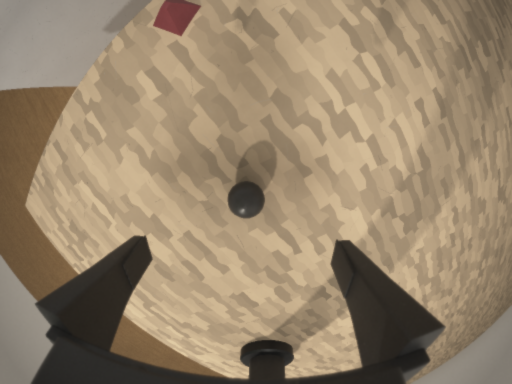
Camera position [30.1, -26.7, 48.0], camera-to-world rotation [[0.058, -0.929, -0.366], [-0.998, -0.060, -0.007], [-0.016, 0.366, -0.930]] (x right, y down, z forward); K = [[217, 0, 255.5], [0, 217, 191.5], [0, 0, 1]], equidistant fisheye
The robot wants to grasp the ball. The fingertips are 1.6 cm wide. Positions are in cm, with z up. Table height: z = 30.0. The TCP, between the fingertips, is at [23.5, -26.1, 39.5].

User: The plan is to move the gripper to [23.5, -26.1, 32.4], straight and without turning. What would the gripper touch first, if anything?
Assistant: Nothing

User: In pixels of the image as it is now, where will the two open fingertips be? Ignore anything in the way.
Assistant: [187, 196] and [306, 197]
